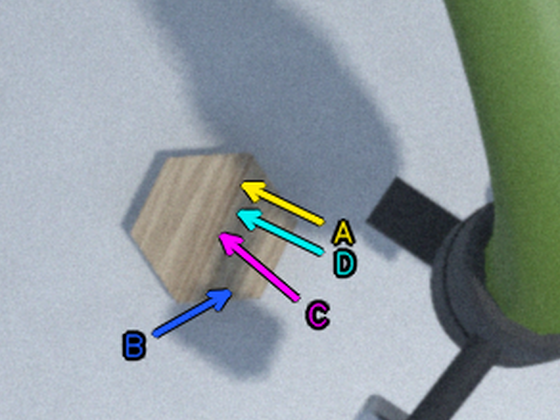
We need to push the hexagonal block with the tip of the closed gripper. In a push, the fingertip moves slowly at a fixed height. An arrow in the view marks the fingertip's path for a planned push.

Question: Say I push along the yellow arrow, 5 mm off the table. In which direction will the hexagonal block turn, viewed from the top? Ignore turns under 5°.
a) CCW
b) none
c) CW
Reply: a
